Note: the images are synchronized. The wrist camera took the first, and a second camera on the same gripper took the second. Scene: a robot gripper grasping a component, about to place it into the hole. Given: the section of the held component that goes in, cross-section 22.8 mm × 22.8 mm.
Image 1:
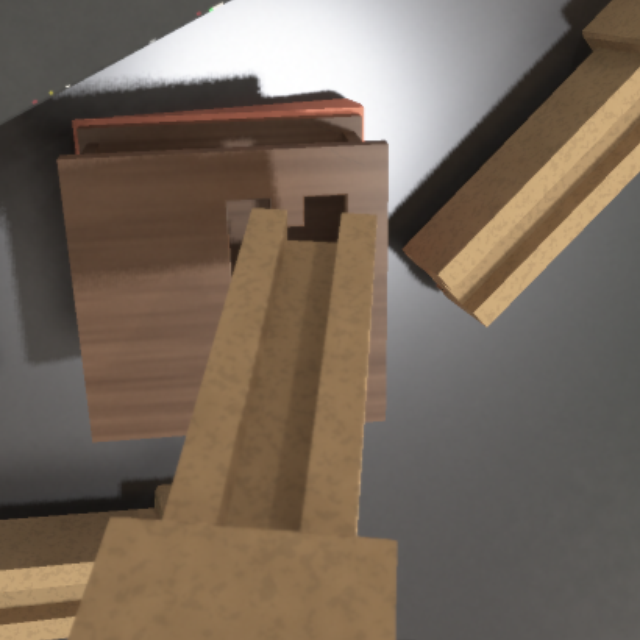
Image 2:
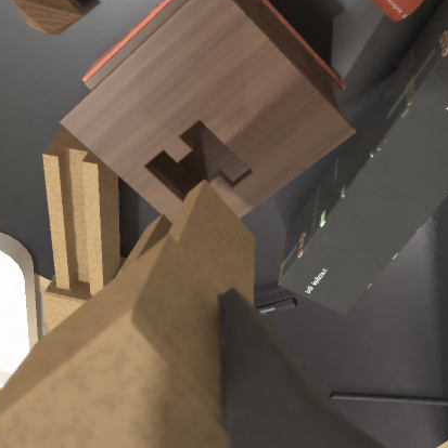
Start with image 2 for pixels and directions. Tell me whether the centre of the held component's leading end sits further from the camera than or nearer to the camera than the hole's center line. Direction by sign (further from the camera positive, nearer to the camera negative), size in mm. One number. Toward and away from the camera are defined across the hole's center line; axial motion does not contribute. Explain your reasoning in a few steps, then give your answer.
Image 2: tip at [200, 231], hole at [198, 169]
Image 1: tip at [313, 264], hole at [288, 254]
Let g be the gap along the axis, d the offset away from image 2's camera, and s the offset to the right in image 2
s ≈ 3.7 mm
In image 2 it looks 18.2 mm out along the axis: 0.5 g + 0.87 d - 0.02 s = 18.2
In image 1 it looks 3.0 mm out along the axis: 0.33 g - 0.39 d - 0.86 s = 3.0
Solving: g = 25.9 mm, d = 6.1 mm
=> 6.1

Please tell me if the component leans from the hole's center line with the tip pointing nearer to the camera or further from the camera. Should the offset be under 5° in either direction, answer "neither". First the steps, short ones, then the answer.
If it were straight, the component would be seen about 35° from end-on
It's seen about 17° from end-on
Its rear end leans 35 - 17 = 18° nearer to the camera, so its tip points further from the camera
=> further

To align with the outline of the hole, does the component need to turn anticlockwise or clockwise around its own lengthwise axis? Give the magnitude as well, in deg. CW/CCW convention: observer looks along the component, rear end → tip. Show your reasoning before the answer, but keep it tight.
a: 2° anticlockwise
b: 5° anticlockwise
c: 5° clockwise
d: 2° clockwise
Across its tip, its midline runs from [175, 202] to [225, 260]
Matched to the hole, that would run from [174, 203] to [226, 260]
So it's rolled about 2° clockwise
=> a

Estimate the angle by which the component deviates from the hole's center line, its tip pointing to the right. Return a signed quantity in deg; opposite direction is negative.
3
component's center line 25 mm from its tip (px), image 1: [300, 345]
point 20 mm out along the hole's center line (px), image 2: [192, 201]
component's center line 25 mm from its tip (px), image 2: [192, 259]
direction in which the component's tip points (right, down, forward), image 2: [0.09, -0.11, 0.99]
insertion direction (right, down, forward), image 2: [0.08, -0.42, 0.90]
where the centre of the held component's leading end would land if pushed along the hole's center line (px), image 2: [206, 186]
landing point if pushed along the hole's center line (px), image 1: [299, 225]

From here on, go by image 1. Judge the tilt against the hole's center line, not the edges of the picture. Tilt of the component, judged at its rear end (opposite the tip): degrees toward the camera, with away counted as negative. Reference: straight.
-10°

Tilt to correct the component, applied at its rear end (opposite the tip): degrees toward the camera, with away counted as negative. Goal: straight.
10°
